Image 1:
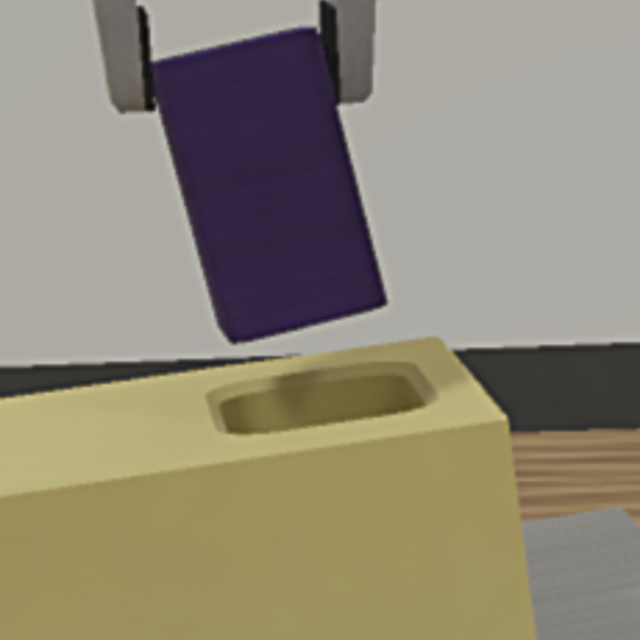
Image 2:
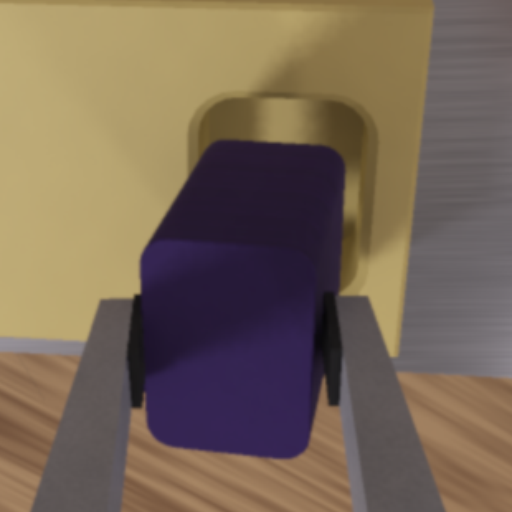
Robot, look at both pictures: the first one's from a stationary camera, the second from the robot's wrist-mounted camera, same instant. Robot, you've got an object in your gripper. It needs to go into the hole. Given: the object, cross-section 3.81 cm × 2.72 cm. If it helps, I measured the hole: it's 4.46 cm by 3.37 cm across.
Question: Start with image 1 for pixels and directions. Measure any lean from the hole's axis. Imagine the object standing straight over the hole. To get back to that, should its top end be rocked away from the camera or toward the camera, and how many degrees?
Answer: Toward the camera, 3 degrees.

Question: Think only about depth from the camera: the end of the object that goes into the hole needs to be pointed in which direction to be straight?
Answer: Away from the camera

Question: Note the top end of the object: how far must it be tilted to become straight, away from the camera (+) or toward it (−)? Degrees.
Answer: -3°

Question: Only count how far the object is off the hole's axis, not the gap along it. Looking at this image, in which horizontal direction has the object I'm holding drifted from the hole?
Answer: To the left.

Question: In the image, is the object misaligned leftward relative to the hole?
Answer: Yes

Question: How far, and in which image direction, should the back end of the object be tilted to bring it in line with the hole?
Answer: 6° to the right
